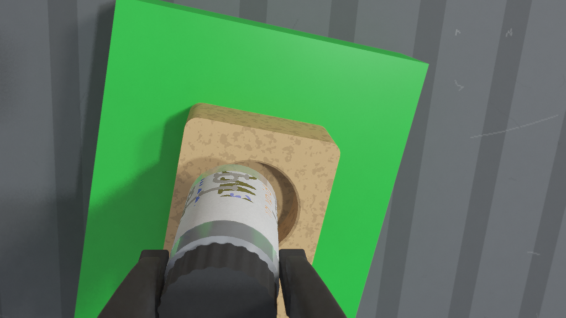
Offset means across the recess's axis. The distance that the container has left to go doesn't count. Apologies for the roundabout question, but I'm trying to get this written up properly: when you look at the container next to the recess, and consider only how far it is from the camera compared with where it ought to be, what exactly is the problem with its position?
It's too close to the camera
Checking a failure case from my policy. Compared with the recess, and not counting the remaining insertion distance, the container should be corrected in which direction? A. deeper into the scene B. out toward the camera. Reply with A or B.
A
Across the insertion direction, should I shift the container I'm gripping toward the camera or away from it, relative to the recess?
I should shift it away from the camera.
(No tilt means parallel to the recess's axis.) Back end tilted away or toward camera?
away
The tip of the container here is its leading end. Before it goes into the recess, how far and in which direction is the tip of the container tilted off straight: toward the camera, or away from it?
5.0° toward the camera
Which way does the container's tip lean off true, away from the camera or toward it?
Toward
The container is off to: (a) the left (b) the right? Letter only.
a
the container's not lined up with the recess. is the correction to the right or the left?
to the right
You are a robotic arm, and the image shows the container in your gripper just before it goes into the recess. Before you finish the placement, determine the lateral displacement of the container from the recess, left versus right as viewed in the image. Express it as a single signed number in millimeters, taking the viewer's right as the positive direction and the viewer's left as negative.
-6.3 mm
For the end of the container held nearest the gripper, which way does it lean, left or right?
left
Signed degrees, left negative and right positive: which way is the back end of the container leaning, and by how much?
-4.2°
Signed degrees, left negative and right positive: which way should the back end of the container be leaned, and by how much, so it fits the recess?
+4.2°
